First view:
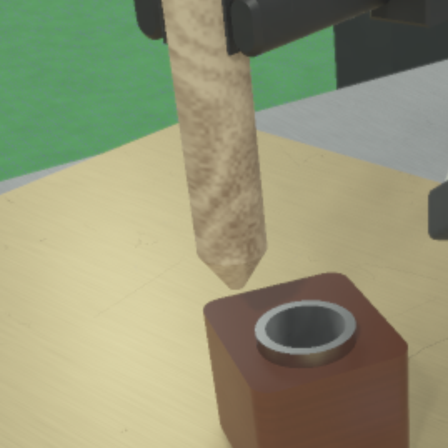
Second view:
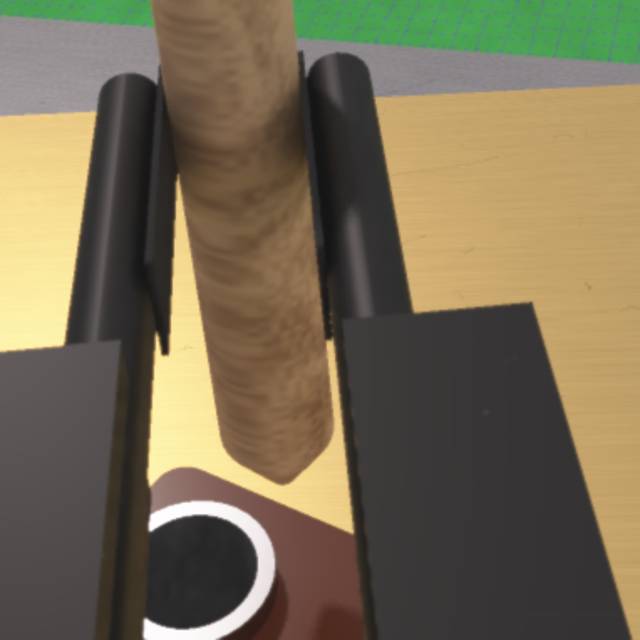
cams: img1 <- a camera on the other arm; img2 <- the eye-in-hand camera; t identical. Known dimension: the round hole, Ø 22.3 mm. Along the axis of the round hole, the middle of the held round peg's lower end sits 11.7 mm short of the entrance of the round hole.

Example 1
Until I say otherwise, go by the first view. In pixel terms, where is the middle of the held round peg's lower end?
(236, 286)

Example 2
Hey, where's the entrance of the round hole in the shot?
(305, 326)

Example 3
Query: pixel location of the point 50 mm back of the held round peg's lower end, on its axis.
(215, 106)

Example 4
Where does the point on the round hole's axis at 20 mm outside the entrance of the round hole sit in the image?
(300, 262)

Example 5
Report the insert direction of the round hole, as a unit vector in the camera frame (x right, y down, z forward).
[0.01, 0.83, 0.56]

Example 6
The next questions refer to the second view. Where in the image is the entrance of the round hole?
(191, 569)

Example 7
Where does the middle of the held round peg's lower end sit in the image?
(283, 474)

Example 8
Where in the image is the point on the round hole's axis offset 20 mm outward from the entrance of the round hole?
(174, 484)

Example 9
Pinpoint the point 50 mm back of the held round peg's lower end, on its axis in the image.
(252, 239)

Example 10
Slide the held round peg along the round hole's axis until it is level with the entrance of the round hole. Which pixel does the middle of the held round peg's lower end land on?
(289, 523)

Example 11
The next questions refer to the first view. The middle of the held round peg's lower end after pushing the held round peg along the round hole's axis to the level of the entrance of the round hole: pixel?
(241, 322)

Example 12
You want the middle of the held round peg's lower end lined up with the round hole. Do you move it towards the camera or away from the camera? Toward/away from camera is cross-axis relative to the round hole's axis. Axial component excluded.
towards

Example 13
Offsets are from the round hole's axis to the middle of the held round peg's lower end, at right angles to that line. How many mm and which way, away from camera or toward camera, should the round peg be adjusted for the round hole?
5.2 mm toward the camera.

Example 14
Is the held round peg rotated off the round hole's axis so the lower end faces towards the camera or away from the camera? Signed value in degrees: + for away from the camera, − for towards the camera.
-1

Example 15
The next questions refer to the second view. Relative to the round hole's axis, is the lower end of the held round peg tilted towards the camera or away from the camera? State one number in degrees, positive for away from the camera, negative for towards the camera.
+1

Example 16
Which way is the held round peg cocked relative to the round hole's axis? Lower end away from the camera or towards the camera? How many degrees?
away, 1°

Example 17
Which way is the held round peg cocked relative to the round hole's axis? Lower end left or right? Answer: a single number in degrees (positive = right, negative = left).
0
